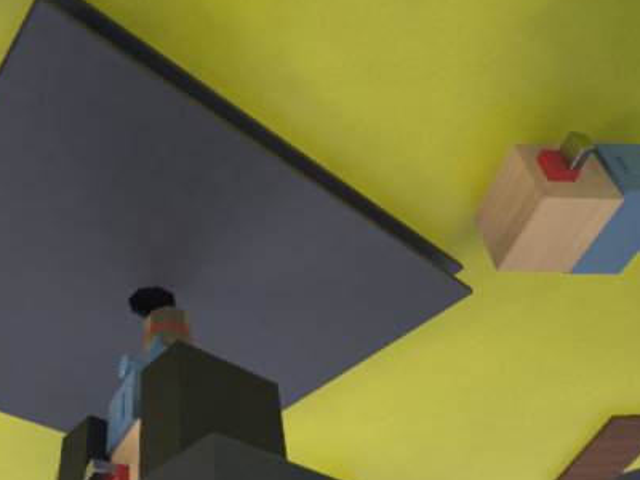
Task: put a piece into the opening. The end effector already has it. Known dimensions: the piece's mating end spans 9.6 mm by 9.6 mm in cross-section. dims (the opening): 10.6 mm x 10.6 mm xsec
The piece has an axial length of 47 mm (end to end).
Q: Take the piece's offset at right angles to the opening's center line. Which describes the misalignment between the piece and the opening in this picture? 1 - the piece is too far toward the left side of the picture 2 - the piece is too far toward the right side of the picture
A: 2
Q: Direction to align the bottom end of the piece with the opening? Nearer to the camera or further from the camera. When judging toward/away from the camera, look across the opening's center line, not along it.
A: Further
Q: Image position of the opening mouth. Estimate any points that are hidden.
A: [152, 303]
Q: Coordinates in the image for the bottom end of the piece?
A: [167, 320]
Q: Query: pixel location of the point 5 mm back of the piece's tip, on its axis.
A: [168, 337]
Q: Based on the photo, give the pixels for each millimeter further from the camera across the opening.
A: 2.9
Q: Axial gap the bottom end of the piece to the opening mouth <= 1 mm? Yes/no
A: No
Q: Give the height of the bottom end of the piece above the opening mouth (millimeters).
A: 6 mm
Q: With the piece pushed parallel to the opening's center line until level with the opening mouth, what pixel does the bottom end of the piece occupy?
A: [167, 299]
